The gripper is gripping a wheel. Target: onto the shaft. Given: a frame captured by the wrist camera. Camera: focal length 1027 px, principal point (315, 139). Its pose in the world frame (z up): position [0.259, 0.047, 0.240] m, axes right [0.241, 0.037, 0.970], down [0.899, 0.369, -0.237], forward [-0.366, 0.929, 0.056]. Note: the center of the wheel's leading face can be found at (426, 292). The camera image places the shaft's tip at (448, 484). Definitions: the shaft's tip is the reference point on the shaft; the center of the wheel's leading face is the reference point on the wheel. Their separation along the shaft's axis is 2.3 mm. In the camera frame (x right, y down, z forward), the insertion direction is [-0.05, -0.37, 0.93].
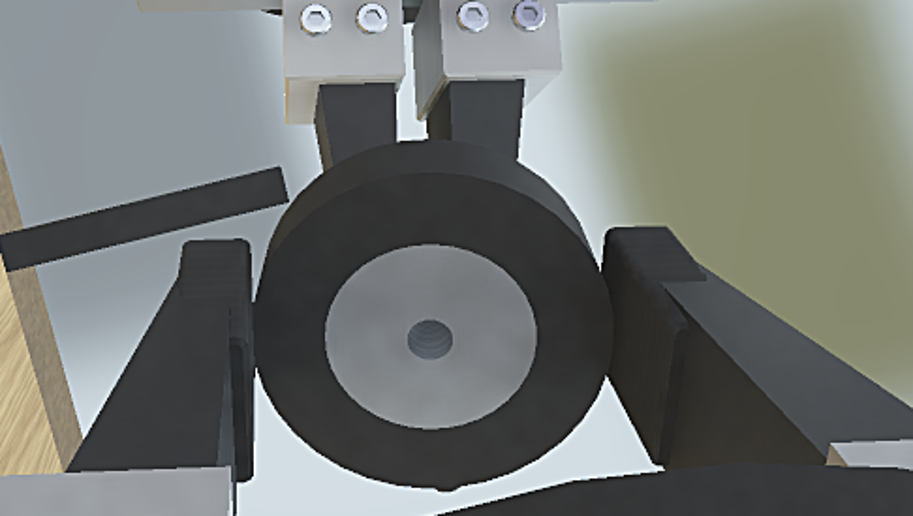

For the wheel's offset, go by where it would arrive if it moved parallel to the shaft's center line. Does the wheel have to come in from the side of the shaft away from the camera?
No
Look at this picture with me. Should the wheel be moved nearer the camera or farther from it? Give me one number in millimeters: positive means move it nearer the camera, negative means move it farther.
-30 mm
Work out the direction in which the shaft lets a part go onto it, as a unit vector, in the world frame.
[-0.69, 0.72, 0.10]
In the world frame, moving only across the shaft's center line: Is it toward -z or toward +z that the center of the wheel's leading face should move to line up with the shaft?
-z
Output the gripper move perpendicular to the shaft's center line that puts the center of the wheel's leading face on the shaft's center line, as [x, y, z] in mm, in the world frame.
[22.0, 21.2, -1.7]
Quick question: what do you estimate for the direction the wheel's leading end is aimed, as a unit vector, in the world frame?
[-0.63, 0.75, 0.20]
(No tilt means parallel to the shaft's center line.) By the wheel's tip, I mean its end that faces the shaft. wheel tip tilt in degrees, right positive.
6
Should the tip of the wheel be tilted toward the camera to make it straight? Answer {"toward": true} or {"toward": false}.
{"toward": true}
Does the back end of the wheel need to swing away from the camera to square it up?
Yes
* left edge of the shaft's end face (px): (438, 486)
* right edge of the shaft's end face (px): (458, 481)
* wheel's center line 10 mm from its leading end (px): (429, 336)
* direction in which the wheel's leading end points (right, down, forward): [0.07, -0.34, 0.94]
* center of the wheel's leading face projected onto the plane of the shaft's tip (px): (423, 282)
